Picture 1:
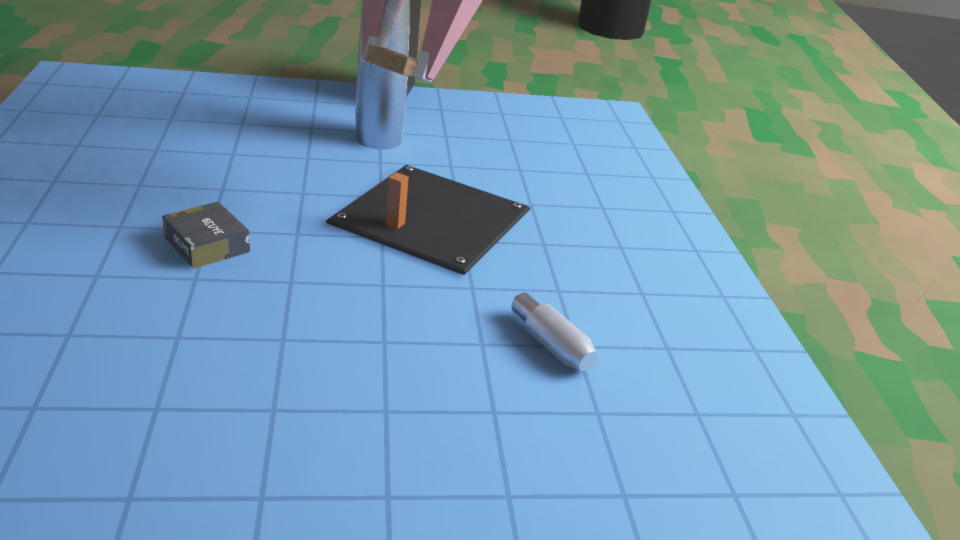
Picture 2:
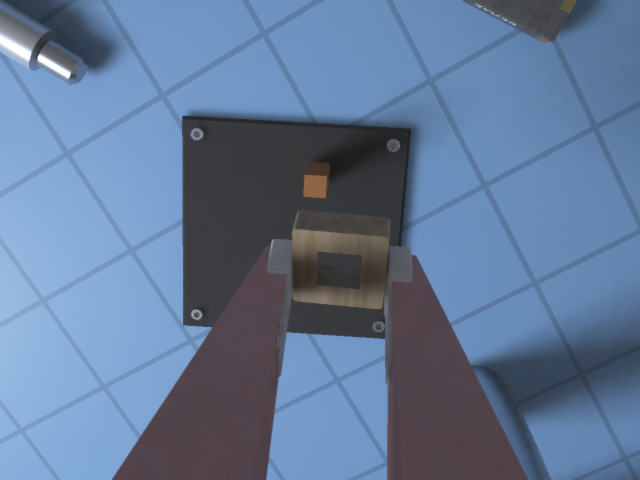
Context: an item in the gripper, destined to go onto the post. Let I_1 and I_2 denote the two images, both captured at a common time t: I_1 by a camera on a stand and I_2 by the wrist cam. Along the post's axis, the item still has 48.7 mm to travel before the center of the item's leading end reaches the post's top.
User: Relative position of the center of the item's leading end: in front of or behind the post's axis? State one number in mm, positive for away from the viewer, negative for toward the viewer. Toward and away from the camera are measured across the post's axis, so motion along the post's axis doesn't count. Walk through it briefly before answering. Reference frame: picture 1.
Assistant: Leading end at (393, 70), post at (398, 177)
Gap along the axis ≈ 48.7 mm
Pushed straight on, it lands at (387, 167)
Its miss has a component of 8.5 px away from the viewer
Scale that way ≈ 0.97 px/mm
Offset = 8.5 / 0.97 = 8.8 mm
Answer: 8.8

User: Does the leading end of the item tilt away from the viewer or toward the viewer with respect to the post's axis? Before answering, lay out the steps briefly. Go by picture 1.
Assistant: If it were straight, the item would be seen about 69° from end-on
It's seen about 87° from end-on
Its tail end leans 87 - 69 = 18° away from the viewer, so its leading end points toward the viewer
Answer: Toward

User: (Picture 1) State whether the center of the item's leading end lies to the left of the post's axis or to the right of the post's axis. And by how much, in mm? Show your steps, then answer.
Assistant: Leading end at (393, 70), post at (398, 177)
Gap along the axis ≈ 48.7 mm
Pushed straight on, it lands at (387, 167)
Its miss has a component of 11.7 px to the left
Scale that way ≈ 2.12 px/mm
Offset = 11.7 / 2.12 = 5.5 mm
Answer: Left, 5.5 mm

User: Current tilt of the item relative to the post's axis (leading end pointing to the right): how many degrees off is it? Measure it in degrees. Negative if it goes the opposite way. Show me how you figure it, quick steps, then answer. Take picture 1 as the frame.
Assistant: Leading end at (393, 70)
10 mm back along its center line: (400, 48)
If it were straight, that would be at (395, 48)
The difference has a component of 5.3 px to the right
At about 2.28 px/mm, that's 5.3 / 2.28 = 2.3 mm
Its tail end leans asin(2.3 / 10) = 13° that way, so its leading end points to the left
Answer: -13

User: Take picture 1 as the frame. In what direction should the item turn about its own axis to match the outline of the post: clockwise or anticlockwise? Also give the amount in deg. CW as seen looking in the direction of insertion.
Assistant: 0 degrees

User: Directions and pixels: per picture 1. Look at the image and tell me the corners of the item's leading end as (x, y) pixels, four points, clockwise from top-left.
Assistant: (363, 60), (384, 65), (423, 79), (403, 75)

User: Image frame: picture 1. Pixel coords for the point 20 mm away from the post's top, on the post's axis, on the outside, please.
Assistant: (401, 138)

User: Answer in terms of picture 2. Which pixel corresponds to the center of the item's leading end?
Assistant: (342, 249)

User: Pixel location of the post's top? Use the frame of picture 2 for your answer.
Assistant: (315, 186)

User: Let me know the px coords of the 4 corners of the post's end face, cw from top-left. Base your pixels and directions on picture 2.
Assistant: (304, 174), (326, 176), (325, 198), (303, 196)

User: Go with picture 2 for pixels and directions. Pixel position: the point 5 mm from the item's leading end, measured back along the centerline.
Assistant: (339, 263)

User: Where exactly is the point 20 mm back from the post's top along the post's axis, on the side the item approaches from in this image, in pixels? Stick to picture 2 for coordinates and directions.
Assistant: (310, 200)

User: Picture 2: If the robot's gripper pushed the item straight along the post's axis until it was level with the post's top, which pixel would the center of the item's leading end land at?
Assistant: (344, 204)

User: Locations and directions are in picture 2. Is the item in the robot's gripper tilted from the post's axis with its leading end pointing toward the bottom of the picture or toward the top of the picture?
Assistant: Up

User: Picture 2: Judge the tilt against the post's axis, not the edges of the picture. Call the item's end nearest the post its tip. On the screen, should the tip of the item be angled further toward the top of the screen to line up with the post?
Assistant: No

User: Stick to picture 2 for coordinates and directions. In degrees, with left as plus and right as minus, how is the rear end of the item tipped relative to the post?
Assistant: +4°

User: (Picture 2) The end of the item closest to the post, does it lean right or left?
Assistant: It leans right.

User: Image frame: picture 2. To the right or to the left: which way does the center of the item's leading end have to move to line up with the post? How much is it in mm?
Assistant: Left, 8.9 mm

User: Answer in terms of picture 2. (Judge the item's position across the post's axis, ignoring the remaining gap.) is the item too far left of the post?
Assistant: no
